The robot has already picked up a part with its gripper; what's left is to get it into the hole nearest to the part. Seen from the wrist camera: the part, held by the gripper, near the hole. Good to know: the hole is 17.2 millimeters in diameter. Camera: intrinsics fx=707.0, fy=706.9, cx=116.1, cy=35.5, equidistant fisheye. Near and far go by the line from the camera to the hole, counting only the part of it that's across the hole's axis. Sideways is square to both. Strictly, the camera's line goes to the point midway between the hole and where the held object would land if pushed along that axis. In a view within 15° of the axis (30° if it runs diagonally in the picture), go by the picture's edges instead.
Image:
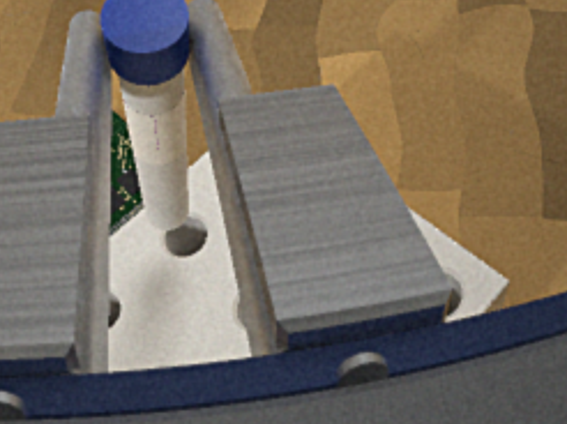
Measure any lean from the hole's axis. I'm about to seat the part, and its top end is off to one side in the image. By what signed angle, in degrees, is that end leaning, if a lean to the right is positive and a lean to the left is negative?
9.0°
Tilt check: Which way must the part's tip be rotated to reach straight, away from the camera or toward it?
The tip must be rotated 16.5° toward the camera.
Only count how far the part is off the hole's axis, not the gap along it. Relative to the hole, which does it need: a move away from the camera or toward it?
away
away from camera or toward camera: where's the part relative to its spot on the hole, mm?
toward camera, 6.1 mm
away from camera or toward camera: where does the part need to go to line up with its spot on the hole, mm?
away from camera, 6.1 mm
